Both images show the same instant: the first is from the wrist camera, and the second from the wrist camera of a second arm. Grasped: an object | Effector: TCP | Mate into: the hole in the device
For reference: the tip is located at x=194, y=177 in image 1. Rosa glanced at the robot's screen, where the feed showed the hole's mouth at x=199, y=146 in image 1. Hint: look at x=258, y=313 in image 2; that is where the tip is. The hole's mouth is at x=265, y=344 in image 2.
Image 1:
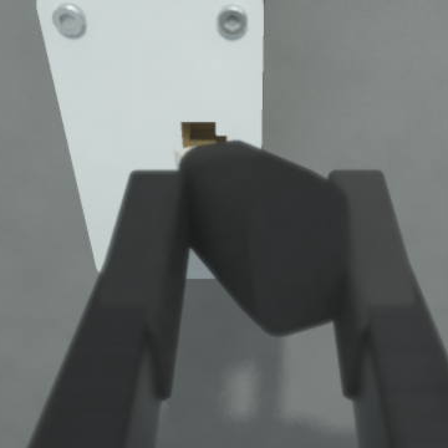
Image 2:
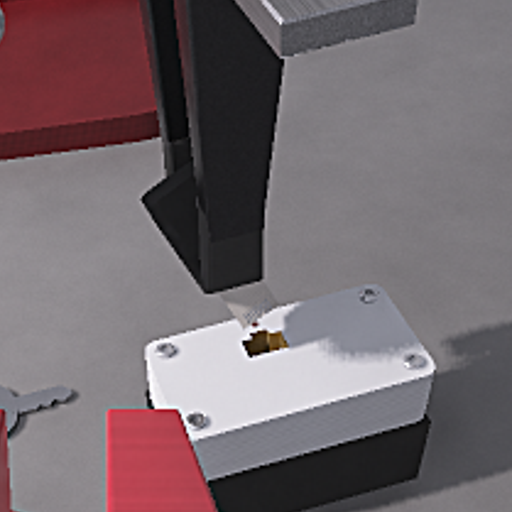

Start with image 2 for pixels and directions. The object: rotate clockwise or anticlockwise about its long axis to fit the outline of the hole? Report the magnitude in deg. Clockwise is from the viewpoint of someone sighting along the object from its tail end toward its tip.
0.5° clockwise
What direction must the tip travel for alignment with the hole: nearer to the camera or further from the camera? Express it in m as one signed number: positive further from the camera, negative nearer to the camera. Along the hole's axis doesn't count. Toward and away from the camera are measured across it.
0.001
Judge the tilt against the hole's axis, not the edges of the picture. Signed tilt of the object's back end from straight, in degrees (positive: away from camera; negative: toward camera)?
+13.6°
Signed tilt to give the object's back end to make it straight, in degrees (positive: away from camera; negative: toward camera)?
-13.6°
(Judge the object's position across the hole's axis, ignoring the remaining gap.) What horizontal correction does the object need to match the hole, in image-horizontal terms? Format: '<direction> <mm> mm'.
right 2 mm
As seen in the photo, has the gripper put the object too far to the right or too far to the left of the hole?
It has put it too far to the left.
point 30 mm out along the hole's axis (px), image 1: x=184, y=254
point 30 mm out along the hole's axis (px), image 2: x=267, y=263
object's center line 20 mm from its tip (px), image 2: x=220, y=257
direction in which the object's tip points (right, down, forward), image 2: [0.58, 0.68, 0.45]
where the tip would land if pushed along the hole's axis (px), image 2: x=258, y=345
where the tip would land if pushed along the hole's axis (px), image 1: x=200, y=138
